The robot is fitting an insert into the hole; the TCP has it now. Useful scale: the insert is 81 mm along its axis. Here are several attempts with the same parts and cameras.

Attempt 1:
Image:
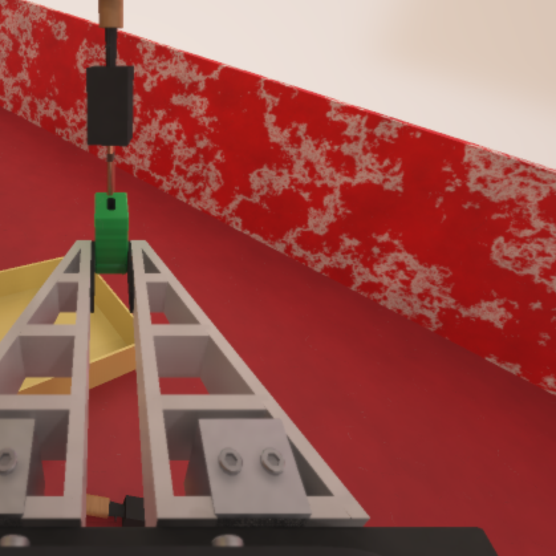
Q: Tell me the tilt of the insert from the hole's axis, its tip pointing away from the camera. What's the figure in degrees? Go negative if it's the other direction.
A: -12
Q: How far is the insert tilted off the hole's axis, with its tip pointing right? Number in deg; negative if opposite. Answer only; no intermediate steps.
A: 0
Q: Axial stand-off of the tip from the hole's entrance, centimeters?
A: 0.24 cm

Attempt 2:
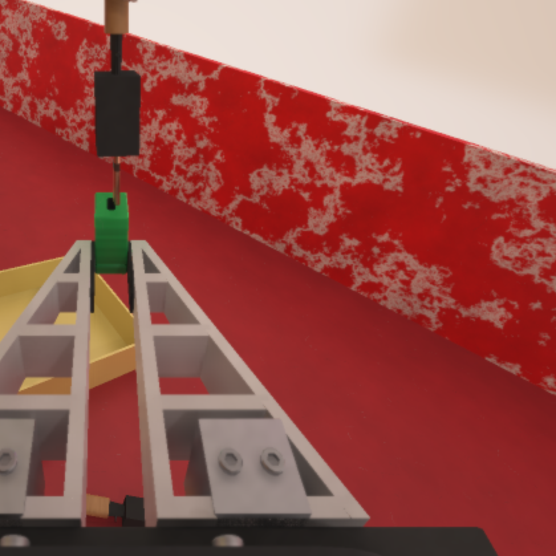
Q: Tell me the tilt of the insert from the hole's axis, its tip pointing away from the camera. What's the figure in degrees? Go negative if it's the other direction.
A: -8
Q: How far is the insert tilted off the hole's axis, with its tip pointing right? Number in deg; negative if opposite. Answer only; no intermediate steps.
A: 1
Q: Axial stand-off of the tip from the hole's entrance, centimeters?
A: 0.17 cm

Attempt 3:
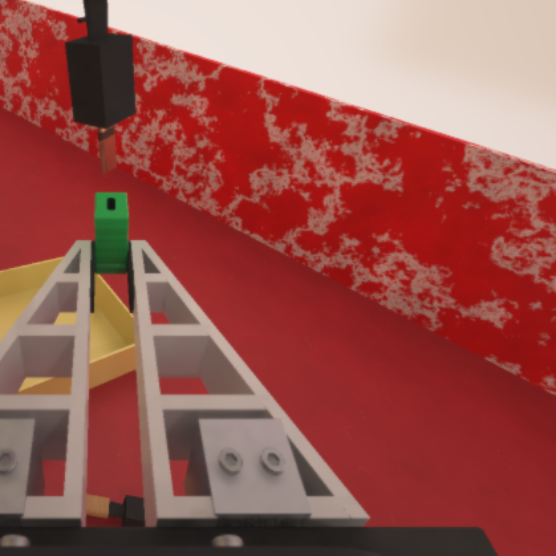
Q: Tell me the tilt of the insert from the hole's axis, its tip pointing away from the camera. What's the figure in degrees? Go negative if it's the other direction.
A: -1
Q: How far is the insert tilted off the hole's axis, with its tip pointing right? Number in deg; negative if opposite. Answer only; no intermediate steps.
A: 5
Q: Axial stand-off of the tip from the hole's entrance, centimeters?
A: 1.21 cm

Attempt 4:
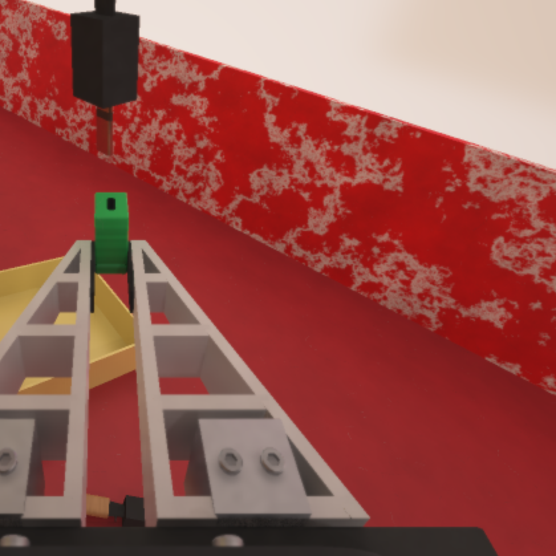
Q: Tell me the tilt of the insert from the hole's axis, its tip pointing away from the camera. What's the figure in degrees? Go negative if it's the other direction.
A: 0
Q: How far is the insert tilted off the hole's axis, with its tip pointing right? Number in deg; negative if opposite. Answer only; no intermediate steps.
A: 0
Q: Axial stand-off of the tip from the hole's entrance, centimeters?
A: 1.86 cm

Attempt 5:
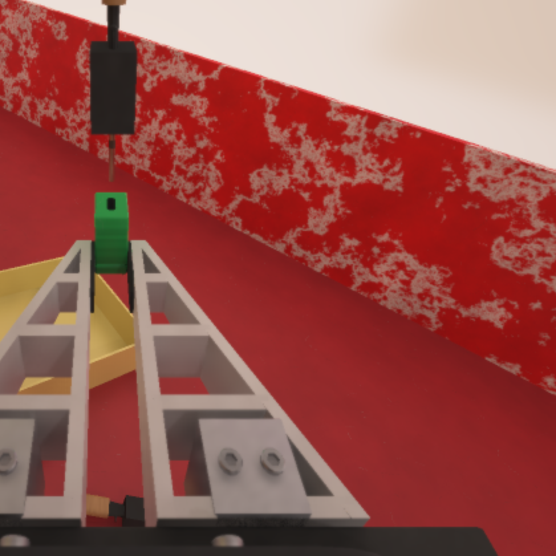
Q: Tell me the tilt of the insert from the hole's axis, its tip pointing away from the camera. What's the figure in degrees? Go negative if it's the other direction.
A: 0
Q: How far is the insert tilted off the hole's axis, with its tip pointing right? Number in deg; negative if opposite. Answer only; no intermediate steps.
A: 0
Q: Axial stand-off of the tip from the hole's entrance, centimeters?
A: 1.02 cm

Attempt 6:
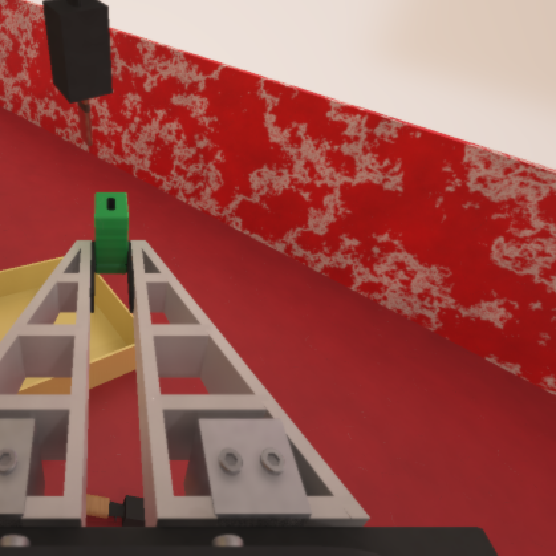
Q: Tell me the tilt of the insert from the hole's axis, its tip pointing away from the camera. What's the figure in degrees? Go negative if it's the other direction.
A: 8
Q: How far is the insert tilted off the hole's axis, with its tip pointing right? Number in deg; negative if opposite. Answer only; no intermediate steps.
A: 3
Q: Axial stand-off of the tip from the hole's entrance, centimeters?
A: 2.27 cm

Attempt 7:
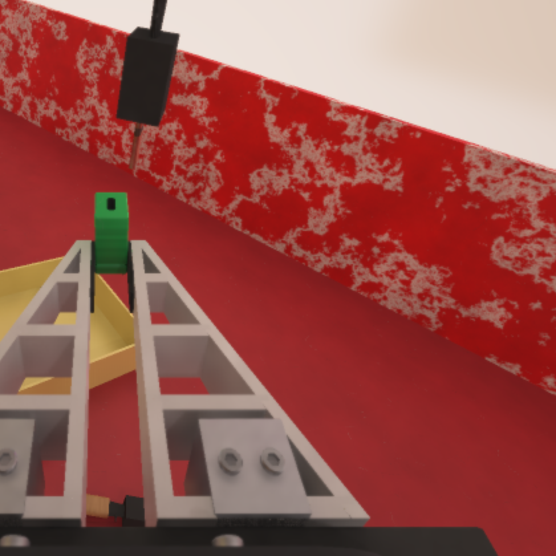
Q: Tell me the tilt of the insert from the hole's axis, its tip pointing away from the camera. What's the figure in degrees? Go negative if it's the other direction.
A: 2
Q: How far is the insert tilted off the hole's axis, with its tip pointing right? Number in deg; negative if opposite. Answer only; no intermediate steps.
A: -6
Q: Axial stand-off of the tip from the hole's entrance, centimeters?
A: 1.34 cm
